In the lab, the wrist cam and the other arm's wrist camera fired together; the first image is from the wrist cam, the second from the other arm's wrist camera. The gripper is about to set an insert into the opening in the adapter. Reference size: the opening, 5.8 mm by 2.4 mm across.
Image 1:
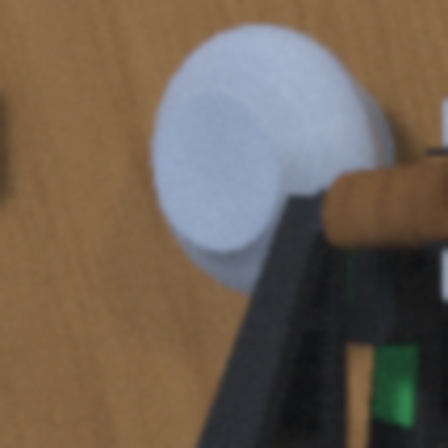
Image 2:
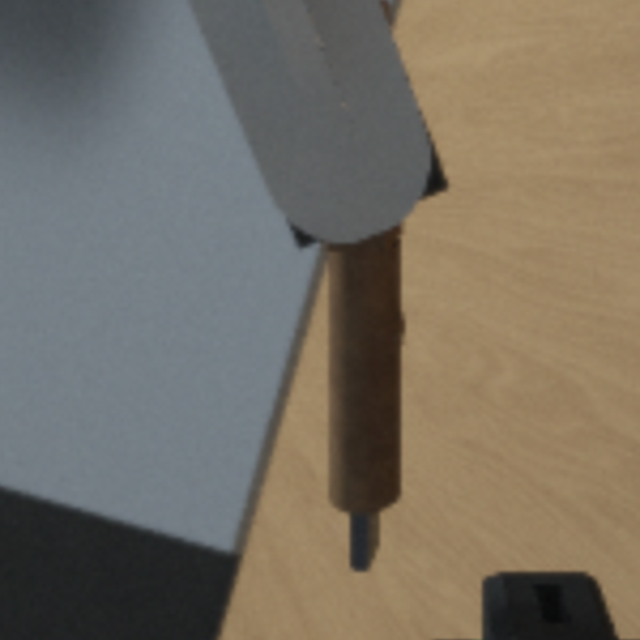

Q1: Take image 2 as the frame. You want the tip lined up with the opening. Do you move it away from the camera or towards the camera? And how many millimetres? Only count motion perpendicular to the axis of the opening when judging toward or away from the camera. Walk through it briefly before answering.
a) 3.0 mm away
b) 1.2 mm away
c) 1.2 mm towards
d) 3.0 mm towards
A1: Image 2: tip at (364, 558), opening at (552, 602)
Image 1: tip at (319, 211), opening at (418, 247)
Let g be the gap along the axis, d the offset away from image 2's camera, and s the offset to the right in image 2
s ≈ -16.0 mm
In image 2 it looks 2.1 mm out along the axis: 0.89 g + 0.46 d + 0.03 s = 2.1
In image 1 it looks -3.6 mm across the axis (down is positive): -1.0 d + 0.04 s = -3.6
Solving: g = 1.4 mm, d = 3.0 mm
Answer: d
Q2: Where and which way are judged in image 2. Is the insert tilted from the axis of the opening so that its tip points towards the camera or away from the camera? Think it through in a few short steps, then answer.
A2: Tip at (364, 558)
20 mm back along its center line: (365, 320)
If it were straight, that would be at (364, 323)
The difference has a component of 3.7 px away from the camera
At about 3.89 px/mm, that's 3.7 / 3.89 = 1.0 mm
Its tail end leans asin(1.0 / 20) = 3° that way, so its tip points towards the camera
Answer: towards
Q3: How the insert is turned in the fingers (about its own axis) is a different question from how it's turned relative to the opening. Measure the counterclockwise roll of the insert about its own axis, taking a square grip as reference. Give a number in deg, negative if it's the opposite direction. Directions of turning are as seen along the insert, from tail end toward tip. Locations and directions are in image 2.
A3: -13
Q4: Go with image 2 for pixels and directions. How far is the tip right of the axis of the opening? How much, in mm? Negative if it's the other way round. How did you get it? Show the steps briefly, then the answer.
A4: Tip at (364, 558), opening at (552, 602)
Gap along the axis ≈ 1.4 mm
Pushed straight in, it lands at (364, 574)
Its miss has a component of 188.1 px left
Scale that way ≈ 11.73 px/mm
Offset = 188.1 / 11.73 = 16.0 mm
Answer: -16.0
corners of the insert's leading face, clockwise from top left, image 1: (316, 188), (328, 191), (321, 235), (309, 231)
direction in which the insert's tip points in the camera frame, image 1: [-0.64, 0.04, 0.76]
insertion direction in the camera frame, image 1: [-0.64, 0.00, 0.77]
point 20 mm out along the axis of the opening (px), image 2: (550, 358)
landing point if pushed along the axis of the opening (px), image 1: (312, 211)
